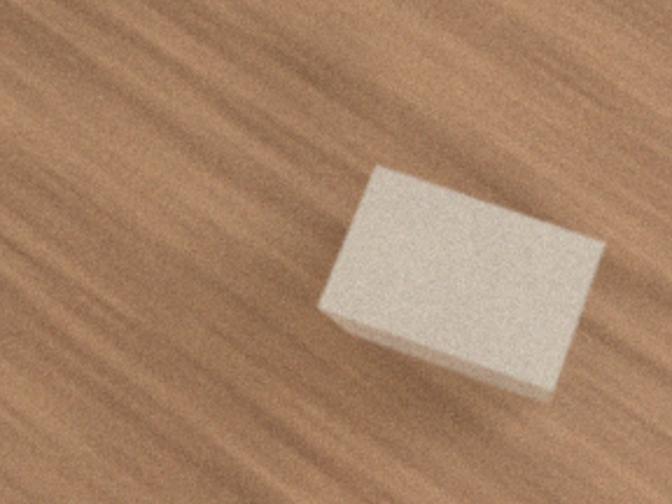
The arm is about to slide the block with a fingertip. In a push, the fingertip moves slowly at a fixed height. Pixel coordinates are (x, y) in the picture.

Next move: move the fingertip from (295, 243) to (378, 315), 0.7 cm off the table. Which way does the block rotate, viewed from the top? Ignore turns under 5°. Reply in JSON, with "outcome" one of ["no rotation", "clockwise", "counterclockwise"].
{"outcome": "counterclockwise"}
